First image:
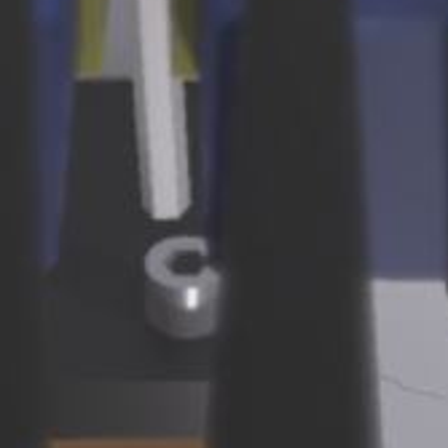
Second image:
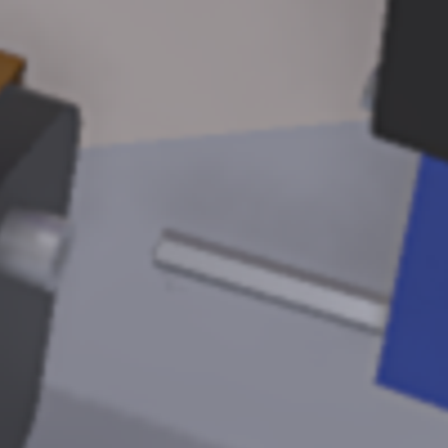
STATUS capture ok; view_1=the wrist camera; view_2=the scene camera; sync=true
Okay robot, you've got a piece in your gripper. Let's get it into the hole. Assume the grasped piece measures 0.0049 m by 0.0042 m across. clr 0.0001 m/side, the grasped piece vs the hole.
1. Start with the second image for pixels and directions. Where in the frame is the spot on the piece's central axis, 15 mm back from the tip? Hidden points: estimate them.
(283, 285)
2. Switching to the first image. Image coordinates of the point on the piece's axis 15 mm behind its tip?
(158, 86)
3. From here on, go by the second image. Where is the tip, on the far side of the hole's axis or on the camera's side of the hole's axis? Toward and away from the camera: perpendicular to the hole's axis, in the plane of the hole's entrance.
camera's side
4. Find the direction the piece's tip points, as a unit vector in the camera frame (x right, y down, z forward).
[-0.88, -0.28, 0.38]
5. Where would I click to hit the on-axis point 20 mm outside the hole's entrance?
(222, 311)
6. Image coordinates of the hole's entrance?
(61, 256)
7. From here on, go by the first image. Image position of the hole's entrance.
(185, 262)
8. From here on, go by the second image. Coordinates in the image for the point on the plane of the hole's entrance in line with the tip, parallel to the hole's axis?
(72, 218)
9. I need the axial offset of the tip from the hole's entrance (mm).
10.7
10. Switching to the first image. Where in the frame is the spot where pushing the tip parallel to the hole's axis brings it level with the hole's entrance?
(167, 288)
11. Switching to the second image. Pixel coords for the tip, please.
(158, 247)
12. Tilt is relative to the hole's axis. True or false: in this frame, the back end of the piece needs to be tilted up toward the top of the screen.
False
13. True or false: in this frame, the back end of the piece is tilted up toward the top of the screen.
True
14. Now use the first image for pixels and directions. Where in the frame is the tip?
(166, 207)
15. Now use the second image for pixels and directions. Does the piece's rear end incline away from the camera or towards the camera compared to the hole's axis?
away
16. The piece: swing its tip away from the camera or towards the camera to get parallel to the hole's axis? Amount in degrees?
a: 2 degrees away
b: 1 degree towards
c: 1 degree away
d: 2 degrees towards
a
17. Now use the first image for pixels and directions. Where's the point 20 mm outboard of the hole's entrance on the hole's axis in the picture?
(185, 109)
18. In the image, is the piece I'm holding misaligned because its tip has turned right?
Yes
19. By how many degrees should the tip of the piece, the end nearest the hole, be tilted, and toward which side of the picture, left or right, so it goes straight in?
3° to the left
